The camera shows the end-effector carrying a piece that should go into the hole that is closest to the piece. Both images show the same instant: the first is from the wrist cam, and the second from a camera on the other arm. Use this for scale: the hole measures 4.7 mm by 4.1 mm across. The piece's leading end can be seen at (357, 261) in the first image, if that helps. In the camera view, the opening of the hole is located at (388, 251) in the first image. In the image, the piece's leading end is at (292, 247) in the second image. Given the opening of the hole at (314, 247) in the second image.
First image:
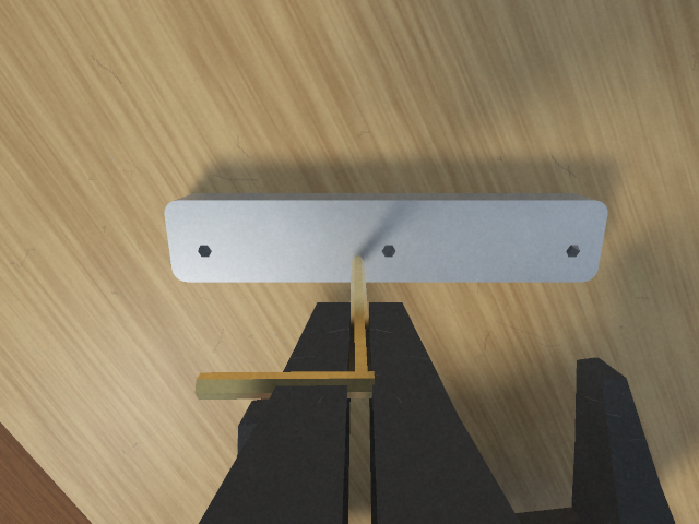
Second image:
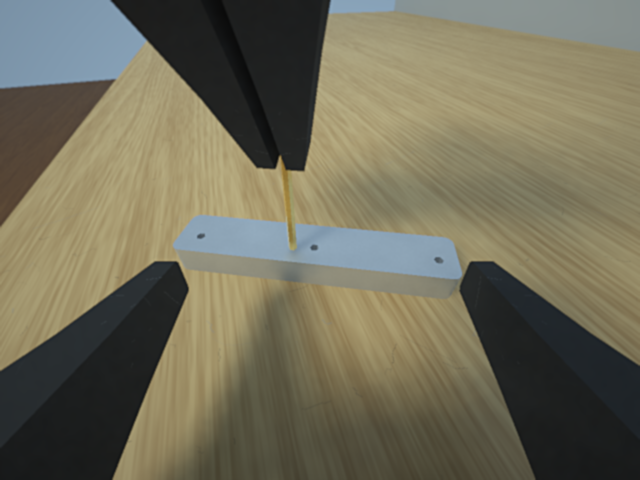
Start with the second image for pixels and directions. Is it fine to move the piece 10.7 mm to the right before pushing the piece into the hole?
Yes. It's already straight, so go ahead.
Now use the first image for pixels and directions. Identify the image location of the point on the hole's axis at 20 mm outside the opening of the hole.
(393, 270)
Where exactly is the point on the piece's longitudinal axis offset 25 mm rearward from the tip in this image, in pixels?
(358, 285)
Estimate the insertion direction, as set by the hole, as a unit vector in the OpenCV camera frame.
[0.00, -0.30, 0.95]
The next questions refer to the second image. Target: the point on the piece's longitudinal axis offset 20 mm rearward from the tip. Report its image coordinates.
(290, 216)
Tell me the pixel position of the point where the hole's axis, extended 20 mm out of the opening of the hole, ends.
(313, 216)
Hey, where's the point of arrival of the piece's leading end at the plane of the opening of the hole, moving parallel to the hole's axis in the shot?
(293, 249)
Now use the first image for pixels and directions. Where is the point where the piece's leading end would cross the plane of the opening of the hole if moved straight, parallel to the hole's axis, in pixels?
(357, 260)
